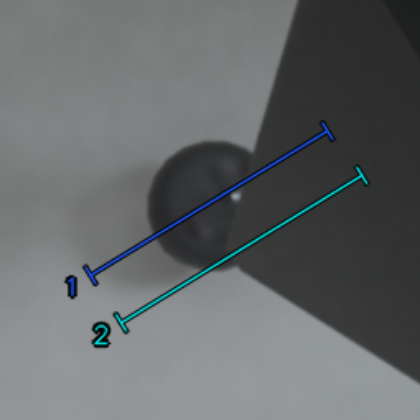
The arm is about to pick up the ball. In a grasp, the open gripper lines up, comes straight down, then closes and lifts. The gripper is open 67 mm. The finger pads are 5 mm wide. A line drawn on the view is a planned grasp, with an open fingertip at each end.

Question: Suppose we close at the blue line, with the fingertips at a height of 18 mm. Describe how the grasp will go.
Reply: It's held firmly, and lifts cleanly.
